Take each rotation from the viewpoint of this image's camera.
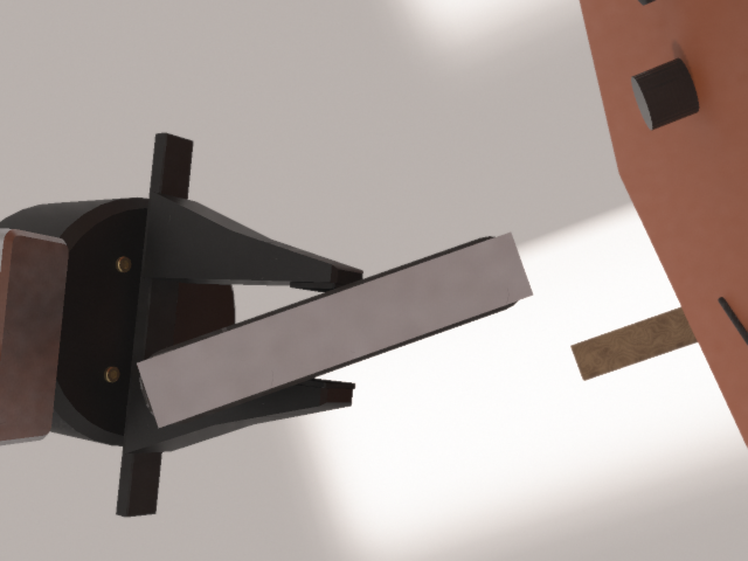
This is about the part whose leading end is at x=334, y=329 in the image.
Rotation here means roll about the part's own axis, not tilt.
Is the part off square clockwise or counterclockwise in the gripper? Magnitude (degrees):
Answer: Counterclockwise, 24°

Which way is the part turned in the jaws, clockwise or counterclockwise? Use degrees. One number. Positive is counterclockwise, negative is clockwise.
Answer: 24
